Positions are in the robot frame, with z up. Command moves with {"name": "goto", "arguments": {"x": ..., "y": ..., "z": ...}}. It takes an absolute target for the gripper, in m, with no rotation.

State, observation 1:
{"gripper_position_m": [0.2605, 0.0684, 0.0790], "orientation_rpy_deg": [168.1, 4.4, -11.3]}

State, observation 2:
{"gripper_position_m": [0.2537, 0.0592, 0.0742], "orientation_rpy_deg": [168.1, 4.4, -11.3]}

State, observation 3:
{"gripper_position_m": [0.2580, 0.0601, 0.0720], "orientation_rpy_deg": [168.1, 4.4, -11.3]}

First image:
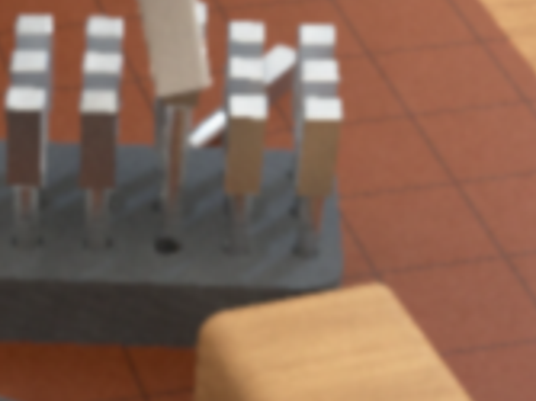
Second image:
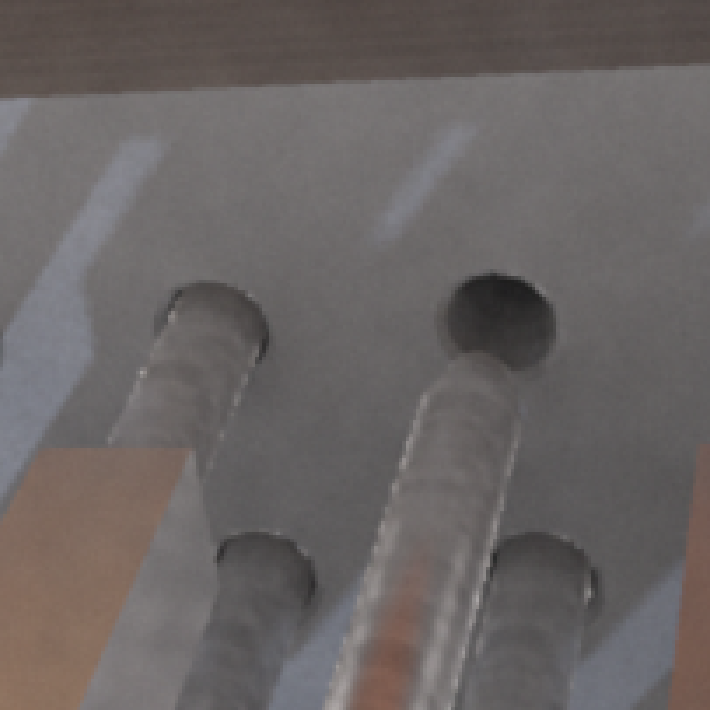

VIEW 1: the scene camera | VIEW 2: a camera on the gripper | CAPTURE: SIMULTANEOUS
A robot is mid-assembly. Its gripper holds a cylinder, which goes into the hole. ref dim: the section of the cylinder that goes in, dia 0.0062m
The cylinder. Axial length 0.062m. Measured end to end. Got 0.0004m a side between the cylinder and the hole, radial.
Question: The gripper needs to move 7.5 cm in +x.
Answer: {"name": "goto", "arguments": {"x": 0.3330, "y": 0.0601, "z": 0.0720}}
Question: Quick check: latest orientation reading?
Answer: [168.1, 4.4, -11.3]
